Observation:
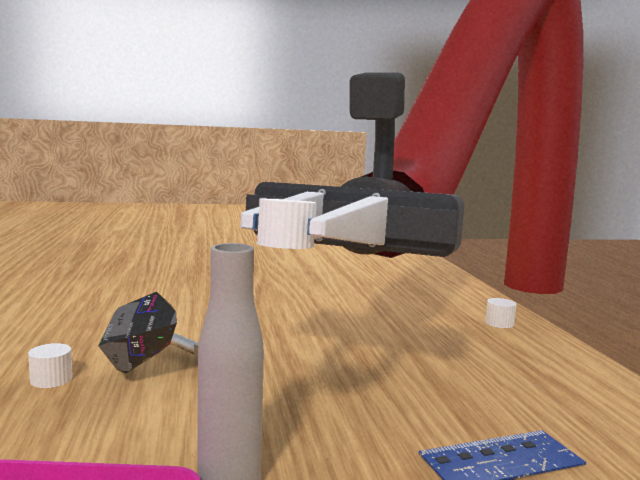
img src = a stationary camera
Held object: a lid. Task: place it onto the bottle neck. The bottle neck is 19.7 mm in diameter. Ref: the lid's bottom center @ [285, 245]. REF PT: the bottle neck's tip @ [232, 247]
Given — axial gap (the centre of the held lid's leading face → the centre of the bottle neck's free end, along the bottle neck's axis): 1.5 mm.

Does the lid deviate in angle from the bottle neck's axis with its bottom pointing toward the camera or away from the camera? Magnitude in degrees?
toward, 6°
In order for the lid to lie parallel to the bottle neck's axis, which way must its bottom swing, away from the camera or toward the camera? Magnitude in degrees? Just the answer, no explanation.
away, 6°
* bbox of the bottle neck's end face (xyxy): [210, 242, 254, 252]
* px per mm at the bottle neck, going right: 2.2
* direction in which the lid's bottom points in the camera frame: [-0.07, 0.99, 0.09]
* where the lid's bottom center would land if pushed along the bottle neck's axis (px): [285, 248]
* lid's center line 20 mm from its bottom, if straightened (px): [286, 202]
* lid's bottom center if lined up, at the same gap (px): [232, 244]
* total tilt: 6°
